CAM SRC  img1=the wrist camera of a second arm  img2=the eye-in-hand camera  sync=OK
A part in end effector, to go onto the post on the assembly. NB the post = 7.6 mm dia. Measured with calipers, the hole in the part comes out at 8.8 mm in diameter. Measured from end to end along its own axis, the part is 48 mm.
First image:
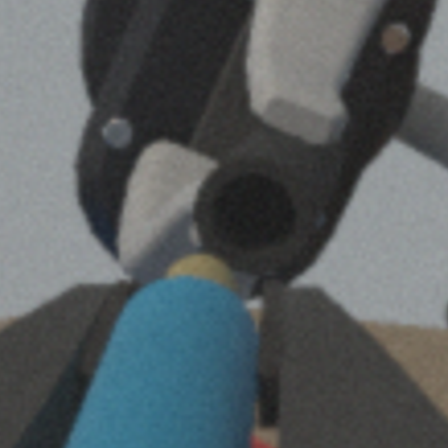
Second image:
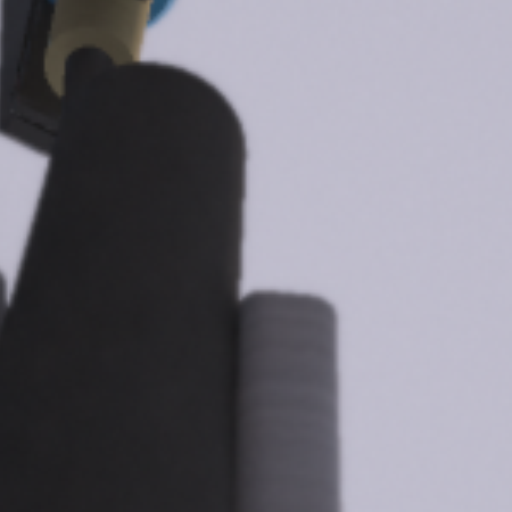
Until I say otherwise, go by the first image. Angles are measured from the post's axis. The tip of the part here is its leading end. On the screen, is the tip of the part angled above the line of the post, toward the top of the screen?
Yes
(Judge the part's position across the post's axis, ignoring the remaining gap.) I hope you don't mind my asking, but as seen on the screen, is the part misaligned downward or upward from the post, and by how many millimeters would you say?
Upward, 3.9 mm
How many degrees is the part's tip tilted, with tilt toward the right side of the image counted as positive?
-5.7°
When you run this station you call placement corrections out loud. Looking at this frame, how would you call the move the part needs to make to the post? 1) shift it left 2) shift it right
1
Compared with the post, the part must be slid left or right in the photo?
Left
